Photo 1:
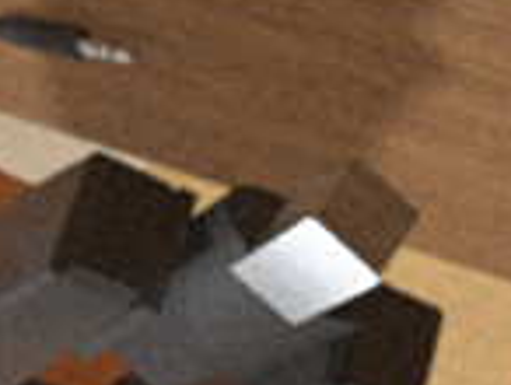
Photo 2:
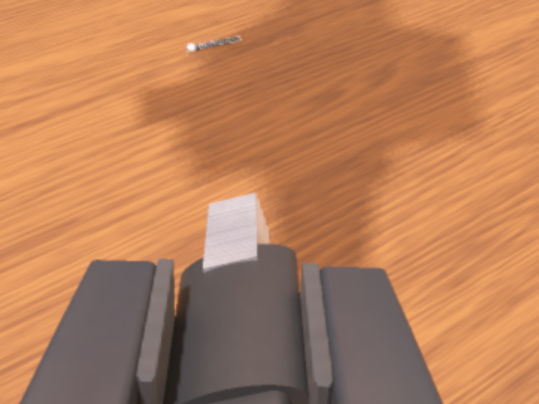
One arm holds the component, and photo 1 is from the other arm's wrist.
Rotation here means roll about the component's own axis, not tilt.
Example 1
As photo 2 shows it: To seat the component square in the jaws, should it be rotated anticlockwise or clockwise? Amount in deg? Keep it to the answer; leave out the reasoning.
clockwise, 18 deg
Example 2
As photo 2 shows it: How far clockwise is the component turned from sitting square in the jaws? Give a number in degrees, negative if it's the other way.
-18
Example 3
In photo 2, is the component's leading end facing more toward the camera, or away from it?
away
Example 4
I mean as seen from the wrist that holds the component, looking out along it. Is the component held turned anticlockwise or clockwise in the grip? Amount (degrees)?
anticlockwise, 18 deg
